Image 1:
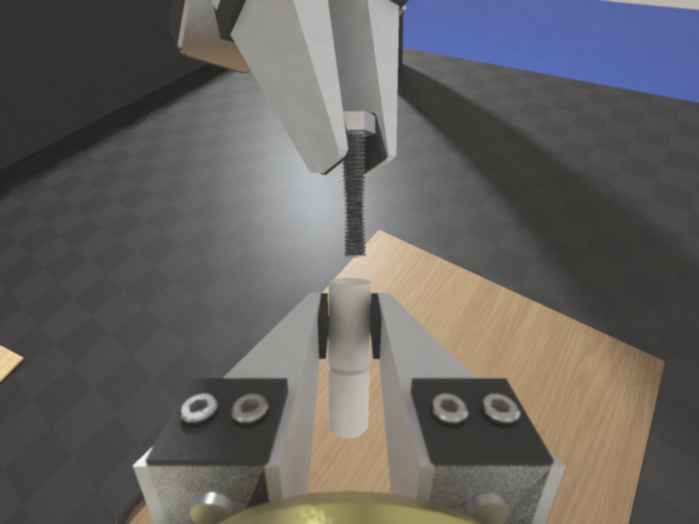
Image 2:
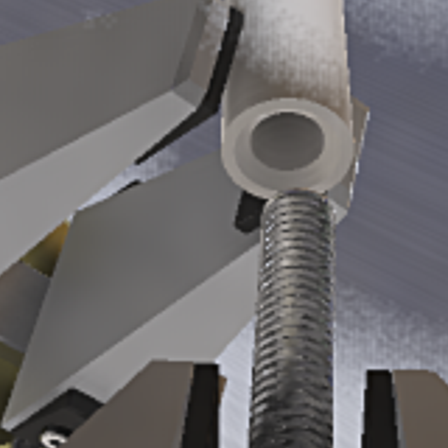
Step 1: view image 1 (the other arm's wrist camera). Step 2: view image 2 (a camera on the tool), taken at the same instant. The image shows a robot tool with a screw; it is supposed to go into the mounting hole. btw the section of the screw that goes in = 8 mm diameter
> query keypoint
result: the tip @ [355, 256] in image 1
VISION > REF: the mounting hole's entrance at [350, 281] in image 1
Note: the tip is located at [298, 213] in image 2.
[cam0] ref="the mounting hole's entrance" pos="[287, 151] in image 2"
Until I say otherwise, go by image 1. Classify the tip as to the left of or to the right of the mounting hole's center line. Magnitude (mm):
1.6 mm right
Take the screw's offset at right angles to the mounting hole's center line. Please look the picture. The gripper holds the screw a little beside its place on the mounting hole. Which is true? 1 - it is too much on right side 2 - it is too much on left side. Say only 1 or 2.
1
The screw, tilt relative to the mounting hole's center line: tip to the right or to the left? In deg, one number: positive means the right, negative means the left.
2
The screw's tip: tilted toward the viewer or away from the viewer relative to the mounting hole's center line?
Away
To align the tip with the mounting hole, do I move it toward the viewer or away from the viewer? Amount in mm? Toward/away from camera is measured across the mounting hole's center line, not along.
0.2 mm away
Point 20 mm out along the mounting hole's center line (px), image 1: [351, 223]
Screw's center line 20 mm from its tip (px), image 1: [354, 197]
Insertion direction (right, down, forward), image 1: [-0.02, 0.99, 0.11]
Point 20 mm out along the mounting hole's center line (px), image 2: [290, 278]
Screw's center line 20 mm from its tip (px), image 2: [293, 352]
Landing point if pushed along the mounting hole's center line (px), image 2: [297, 160]
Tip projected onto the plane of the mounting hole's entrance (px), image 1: [354, 281]
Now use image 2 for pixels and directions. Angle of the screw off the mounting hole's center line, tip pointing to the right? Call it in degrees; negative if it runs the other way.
3
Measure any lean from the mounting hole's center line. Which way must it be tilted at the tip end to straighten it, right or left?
left
